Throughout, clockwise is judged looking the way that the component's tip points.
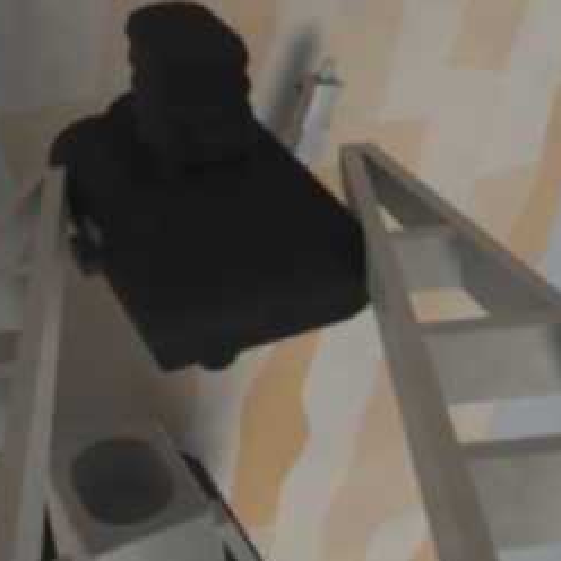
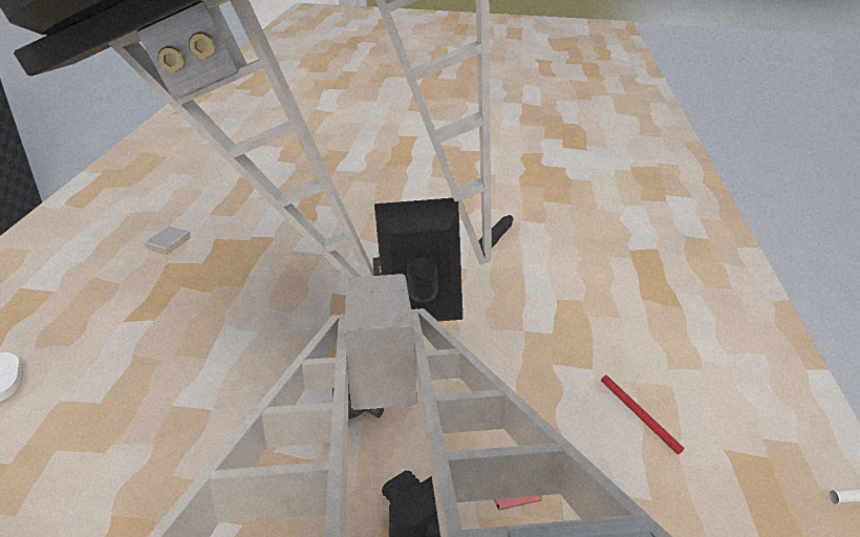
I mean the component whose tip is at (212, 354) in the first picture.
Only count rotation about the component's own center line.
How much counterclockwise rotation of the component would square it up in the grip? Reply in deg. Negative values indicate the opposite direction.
-18
